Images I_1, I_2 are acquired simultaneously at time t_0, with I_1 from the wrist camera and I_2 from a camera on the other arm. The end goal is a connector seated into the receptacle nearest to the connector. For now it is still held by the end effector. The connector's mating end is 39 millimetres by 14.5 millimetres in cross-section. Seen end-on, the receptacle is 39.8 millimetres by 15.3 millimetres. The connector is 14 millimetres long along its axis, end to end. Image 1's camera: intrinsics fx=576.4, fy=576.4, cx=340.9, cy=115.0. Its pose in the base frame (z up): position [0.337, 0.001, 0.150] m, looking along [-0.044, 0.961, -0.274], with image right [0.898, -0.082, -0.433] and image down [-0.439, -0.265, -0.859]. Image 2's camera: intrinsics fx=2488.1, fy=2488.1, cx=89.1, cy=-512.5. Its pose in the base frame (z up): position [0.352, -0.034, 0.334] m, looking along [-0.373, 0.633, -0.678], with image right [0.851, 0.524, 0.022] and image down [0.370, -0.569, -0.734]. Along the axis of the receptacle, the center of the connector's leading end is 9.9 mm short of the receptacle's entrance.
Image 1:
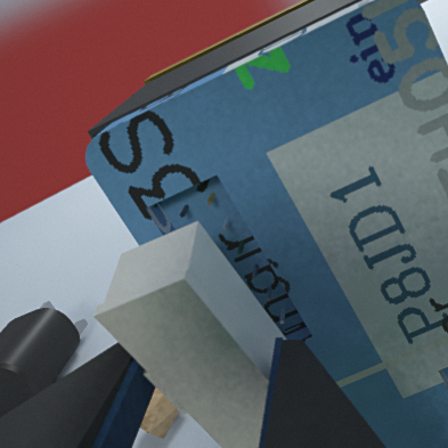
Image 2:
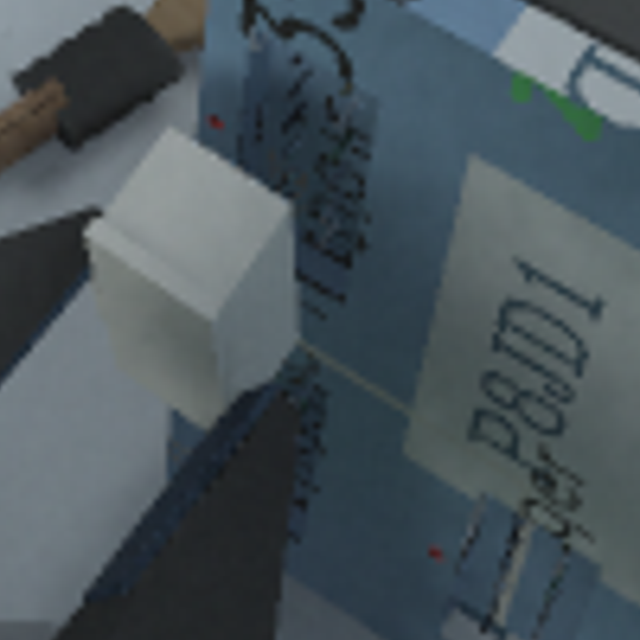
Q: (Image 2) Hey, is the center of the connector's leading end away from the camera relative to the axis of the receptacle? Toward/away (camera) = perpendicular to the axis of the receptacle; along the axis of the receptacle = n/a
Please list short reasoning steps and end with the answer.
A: Image 2: leading end at x=238, y=234, receptacle at x=299, y=170
Image 1: leading end at x=219, y=310, receptacle at x=232, y=274
Let g be the gap along the axis, d the offset away from image 2's camera, and s the offset to the right in image 2
s ≈ -1.1 mm
In image 2 it looks 9.0 mm out along the axis: 0.87 g + 0.49 d = 9.0
In image 1 it looks -0.6 mm across the axis (right is positive): 0.46 d + 0.89 s = -0.6
Solving: g = 9.9 mm, d = 0.8 mm
Final answer: Yes
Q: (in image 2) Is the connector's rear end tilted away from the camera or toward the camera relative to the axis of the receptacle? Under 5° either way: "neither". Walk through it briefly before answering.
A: If it were straight, the connector would be seen about 63° from end-on
It's seen about 75° from end-on
Its rear end leans 75 - 63 = 12° away from the camera, so its leading end points toward the camera
Final answer: Away
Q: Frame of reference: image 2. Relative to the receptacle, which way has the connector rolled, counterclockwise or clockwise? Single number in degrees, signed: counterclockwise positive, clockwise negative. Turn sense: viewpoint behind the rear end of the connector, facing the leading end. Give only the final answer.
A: -1
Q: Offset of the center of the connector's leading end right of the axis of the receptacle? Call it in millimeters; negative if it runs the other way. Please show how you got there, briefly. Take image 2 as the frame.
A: Leading end at x=238, y=234, receptacle at x=299, y=170
Gap along the axis ≈ 9.9 mm
Pushed straight in, it lands at x=288, y=166
Its miss has a component of 10.7 px left
Scale that way ≈ 9.65 px/mm
Offset = 10.7 / 9.65 = 1.1 mm
Final answer: -1.1
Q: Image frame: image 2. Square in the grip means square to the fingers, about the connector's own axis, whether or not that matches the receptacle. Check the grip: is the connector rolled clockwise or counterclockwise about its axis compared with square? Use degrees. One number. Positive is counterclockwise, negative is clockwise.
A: +24
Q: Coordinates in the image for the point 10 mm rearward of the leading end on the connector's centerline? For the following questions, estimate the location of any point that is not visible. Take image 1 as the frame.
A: x=213, y=357
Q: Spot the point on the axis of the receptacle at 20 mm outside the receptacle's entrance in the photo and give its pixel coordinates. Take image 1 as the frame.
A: x=214, y=342
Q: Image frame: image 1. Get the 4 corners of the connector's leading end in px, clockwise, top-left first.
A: x=121, y=252, x=198, y=219, x=303, y=359, x=236, y=385
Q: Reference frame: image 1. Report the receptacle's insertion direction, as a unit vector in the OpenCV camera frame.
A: [-0.03, -0.29, 0.96]
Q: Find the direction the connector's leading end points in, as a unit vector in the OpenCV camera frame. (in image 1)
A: [-0.09, -0.47, 0.88]
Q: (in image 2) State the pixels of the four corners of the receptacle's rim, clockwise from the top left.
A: x=250, y=24, x=380, y=99, x=344, y=304, x=227, y=232
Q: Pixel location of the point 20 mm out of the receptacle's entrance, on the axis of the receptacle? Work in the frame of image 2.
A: x=196, y=311
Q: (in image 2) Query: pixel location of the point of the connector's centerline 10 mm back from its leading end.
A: x=183, y=313
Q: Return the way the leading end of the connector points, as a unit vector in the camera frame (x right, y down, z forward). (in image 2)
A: [0.59, -0.67, 0.44]
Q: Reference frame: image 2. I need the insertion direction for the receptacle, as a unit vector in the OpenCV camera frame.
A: [0.57, -0.55, 0.61]
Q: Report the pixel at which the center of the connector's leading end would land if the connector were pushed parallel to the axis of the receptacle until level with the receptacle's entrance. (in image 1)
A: x=228, y=279
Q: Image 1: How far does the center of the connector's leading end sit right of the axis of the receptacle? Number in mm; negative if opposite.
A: -0.6
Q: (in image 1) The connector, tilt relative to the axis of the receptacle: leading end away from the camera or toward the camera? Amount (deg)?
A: Toward, 10°
